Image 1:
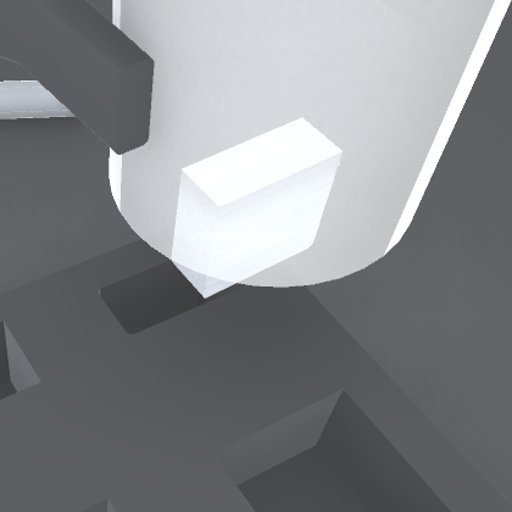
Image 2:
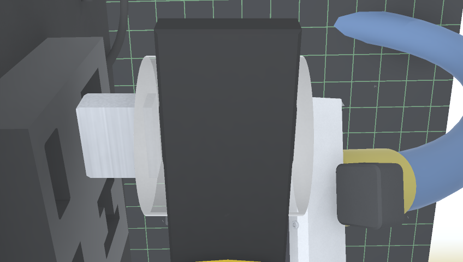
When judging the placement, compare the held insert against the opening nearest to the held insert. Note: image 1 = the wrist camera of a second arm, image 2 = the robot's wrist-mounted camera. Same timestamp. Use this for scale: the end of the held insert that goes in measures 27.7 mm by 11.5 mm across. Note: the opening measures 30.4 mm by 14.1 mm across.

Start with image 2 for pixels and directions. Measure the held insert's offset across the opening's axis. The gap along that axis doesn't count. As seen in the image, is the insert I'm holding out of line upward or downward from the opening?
upward
